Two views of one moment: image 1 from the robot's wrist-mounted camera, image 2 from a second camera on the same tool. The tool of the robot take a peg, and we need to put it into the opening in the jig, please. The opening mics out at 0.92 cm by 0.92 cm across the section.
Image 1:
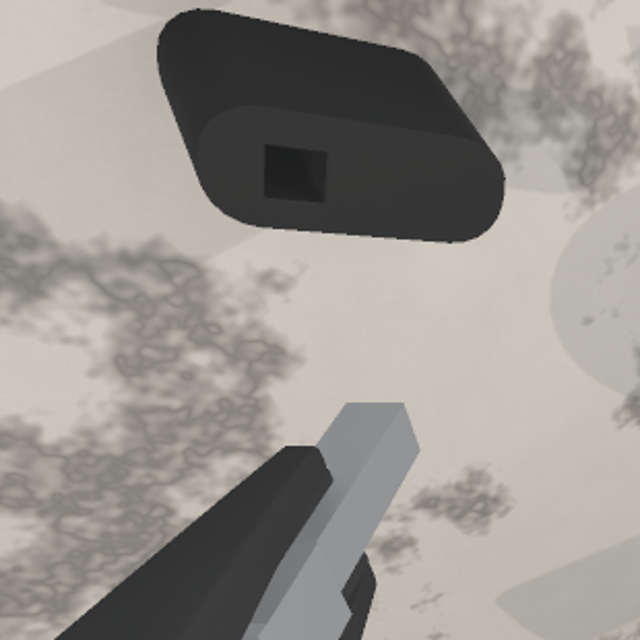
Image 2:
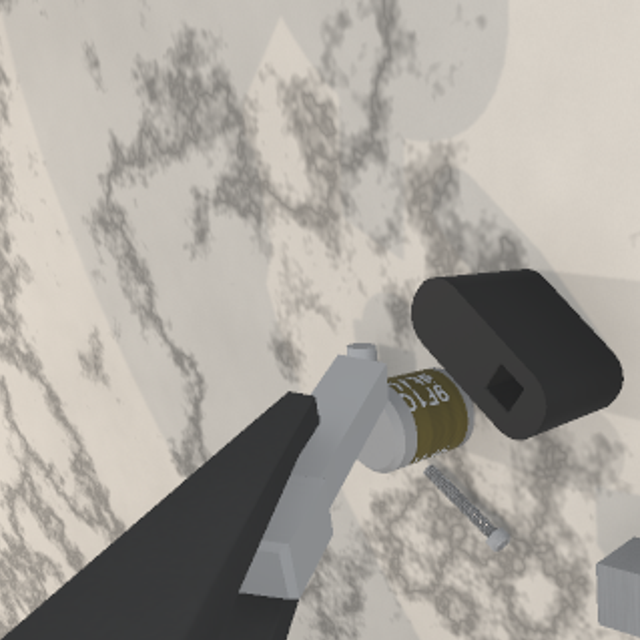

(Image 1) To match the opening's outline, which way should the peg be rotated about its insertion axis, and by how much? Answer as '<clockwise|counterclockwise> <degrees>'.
clockwise 22

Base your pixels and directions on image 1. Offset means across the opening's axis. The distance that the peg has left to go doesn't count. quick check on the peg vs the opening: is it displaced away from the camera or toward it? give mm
away from the camera, 14.7 mm

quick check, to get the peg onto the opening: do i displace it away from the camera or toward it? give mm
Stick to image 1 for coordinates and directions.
toward the camera, 14.7 mm

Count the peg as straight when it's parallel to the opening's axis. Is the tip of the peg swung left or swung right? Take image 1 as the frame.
It's swung right.

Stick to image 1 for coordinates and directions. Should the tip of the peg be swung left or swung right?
It should be swung left.

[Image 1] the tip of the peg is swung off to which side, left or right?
right

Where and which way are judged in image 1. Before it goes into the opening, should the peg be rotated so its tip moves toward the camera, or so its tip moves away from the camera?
It should be rotated so its tip moves toward the camera.
